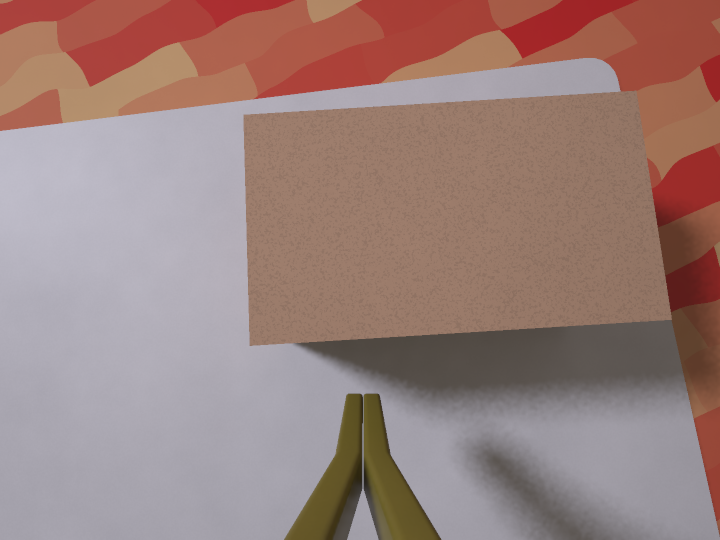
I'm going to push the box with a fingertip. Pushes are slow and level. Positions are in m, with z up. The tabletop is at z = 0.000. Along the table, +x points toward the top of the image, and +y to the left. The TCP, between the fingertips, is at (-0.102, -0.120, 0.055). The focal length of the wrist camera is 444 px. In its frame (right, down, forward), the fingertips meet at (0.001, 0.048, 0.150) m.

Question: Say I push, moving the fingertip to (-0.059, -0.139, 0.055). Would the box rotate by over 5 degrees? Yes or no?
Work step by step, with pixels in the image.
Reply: The push goes from (363, 411) to (416, 284).
In the image, it goes mostly up.
The center of mass is at (433, 236). Projected to the push's height, it's at (442, 224).
The push's line passes through the center of mass.
Pushing up, through the center of mass, slides it with almost no turn.
Answer: No
